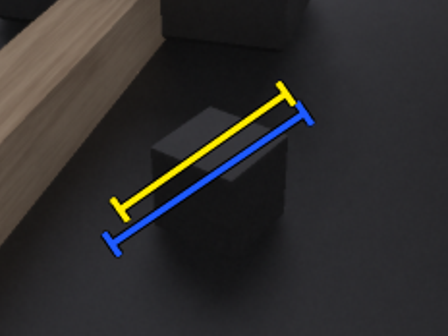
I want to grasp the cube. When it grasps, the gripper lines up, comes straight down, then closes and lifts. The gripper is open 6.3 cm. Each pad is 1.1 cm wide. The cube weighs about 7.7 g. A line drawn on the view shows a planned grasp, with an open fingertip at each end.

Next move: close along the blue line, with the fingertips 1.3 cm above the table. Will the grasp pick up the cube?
Yes.
